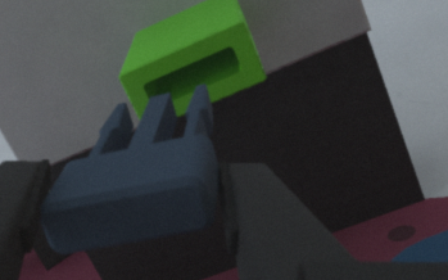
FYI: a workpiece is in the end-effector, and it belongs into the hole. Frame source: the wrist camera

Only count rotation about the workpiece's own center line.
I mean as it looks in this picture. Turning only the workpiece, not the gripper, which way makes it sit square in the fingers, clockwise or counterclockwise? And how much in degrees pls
17° clockwise

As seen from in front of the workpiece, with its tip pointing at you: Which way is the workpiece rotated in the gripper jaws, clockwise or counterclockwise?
clockwise

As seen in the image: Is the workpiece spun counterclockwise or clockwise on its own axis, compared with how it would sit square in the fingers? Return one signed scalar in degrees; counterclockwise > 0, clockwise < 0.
17

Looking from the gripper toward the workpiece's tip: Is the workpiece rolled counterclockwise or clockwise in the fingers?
counterclockwise
